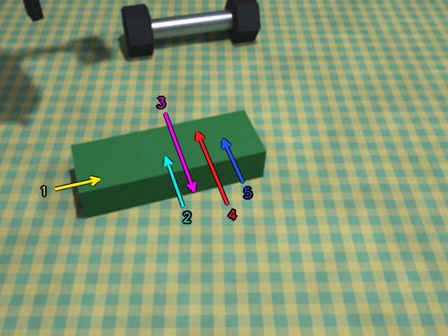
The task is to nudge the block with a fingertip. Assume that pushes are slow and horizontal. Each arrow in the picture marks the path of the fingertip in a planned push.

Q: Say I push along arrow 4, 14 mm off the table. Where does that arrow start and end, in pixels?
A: From (227, 203) to (197, 132)

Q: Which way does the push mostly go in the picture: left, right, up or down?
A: up

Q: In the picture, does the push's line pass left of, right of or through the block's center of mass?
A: Right of it

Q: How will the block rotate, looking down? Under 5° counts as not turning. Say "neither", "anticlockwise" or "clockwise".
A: anticlockwise
